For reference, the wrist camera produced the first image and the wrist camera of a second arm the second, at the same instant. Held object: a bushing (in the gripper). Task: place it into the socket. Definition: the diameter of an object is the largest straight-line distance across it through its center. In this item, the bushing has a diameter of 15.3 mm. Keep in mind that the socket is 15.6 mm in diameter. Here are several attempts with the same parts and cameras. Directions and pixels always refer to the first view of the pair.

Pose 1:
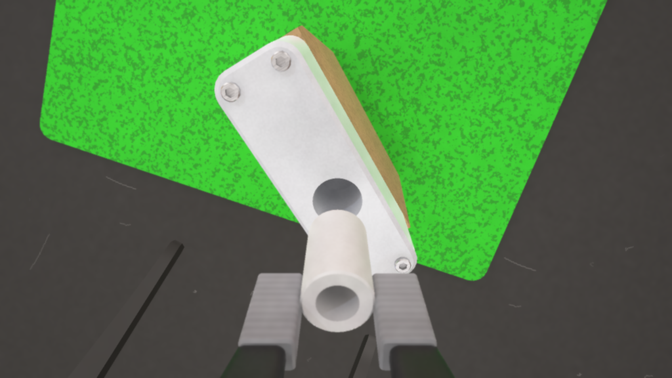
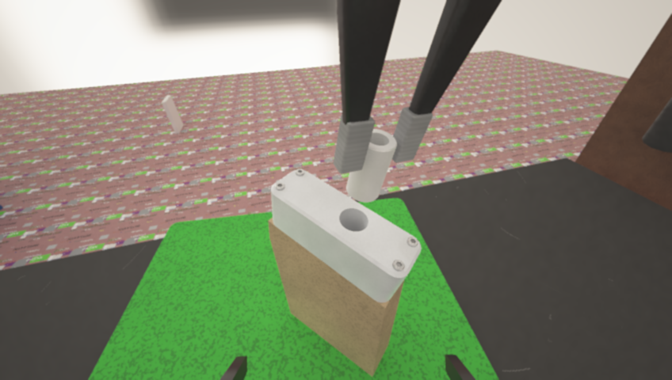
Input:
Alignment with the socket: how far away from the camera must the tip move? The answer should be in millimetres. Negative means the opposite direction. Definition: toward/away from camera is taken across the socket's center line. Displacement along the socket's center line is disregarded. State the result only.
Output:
0.0
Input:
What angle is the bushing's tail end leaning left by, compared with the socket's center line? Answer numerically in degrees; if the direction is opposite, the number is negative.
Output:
0.0
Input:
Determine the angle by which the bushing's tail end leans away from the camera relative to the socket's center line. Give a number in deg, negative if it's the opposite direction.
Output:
0.0
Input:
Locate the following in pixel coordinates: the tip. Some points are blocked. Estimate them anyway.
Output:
(337, 236)
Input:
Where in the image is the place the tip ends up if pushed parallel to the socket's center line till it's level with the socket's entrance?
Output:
(337, 201)
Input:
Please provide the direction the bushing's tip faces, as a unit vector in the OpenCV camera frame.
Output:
[0.00, -0.39, 0.92]
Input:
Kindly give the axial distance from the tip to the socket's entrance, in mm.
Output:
21.9

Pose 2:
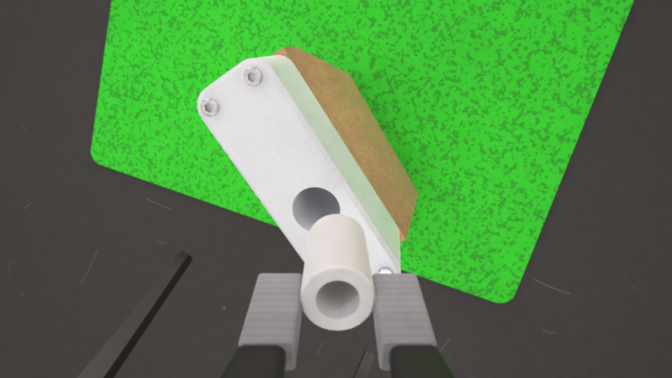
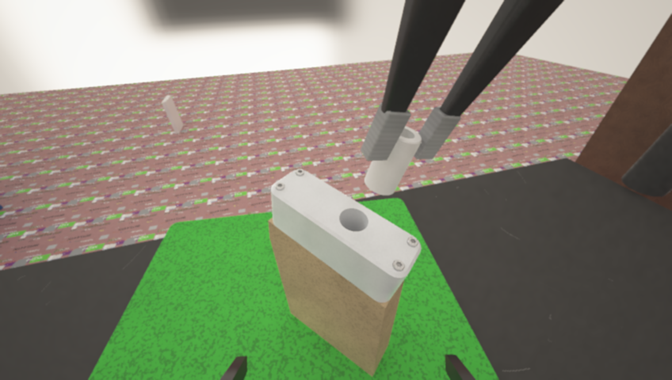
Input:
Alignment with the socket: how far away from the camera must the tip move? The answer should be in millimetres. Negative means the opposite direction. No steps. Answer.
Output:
4.0
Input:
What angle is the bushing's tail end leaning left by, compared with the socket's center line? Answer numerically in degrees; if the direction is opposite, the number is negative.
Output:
-6.8
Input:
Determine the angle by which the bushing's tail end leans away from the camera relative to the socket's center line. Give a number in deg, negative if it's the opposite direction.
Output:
-3.6
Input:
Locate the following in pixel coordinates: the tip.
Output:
(336, 240)
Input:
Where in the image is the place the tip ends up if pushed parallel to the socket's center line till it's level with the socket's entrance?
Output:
(345, 208)
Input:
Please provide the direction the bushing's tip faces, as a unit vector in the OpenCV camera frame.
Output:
[-0.01, -0.32, 0.95]
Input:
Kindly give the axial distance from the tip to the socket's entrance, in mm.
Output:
22.6

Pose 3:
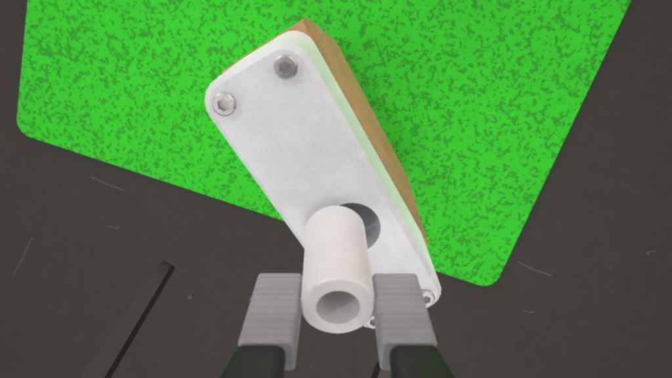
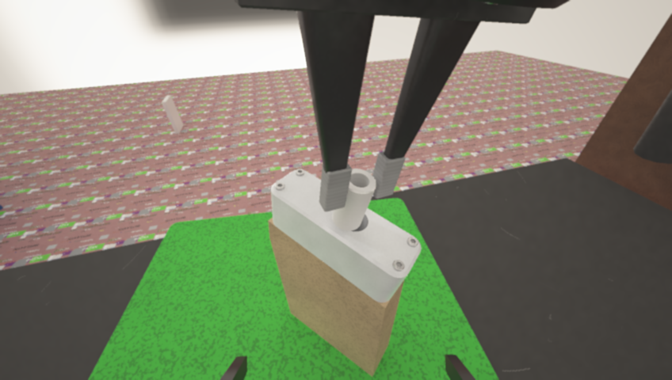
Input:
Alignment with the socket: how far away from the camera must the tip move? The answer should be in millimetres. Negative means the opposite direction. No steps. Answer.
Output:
0.8
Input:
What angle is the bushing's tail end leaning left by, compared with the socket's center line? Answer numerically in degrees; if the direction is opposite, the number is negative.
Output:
-0.6
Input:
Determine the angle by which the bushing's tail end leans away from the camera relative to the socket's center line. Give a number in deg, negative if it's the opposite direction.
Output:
2.8
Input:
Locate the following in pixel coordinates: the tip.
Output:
(335, 230)
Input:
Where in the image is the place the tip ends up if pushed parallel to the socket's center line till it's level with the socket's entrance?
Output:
(335, 227)
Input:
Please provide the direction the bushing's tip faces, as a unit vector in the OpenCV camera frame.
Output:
[-0.02, -0.47, 0.88]
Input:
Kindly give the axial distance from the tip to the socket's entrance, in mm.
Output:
2.0

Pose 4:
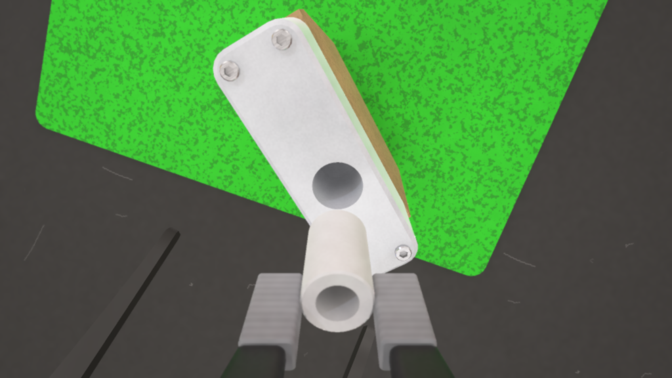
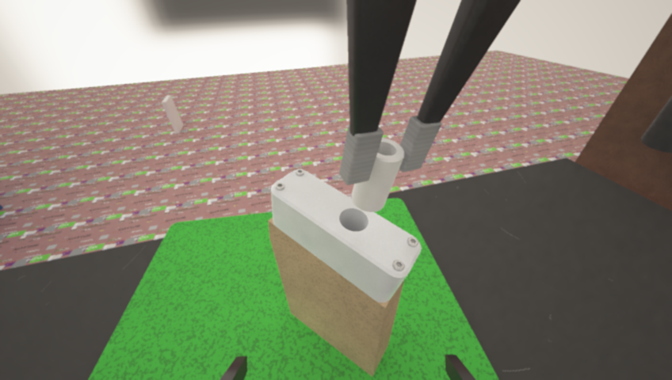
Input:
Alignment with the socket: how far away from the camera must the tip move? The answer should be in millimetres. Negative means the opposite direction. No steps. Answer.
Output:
-5.4
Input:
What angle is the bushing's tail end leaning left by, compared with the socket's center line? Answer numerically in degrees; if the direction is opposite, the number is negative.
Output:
0.0
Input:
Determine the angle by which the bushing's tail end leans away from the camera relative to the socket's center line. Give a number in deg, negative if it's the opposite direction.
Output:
0.0
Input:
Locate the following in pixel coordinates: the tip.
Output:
(337, 236)
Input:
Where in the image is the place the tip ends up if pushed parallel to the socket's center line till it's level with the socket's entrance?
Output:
(337, 202)
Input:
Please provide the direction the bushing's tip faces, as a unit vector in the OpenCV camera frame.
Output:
[0.00, -0.39, 0.92]
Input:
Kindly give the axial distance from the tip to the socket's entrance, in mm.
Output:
21.2

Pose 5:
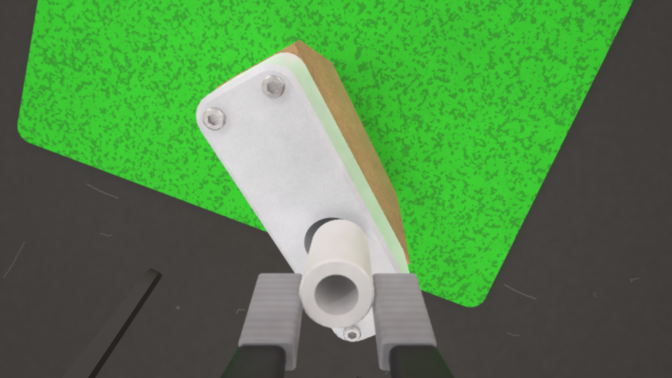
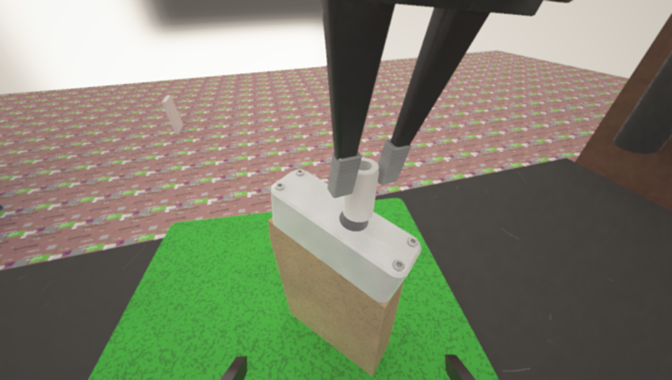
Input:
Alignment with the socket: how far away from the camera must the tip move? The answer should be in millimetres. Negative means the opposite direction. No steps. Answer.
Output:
1.0
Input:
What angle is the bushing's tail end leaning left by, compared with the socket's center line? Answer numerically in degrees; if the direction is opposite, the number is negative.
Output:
1.9
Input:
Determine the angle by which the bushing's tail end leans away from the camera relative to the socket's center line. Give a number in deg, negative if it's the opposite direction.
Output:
-10.5
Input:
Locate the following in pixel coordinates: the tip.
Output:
(340, 247)
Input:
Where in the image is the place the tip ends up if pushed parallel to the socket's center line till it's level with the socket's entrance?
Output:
(339, 239)
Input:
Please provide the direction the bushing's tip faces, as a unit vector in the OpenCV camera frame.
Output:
[0.03, -0.22, 0.98]
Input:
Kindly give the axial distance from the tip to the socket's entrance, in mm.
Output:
4.1
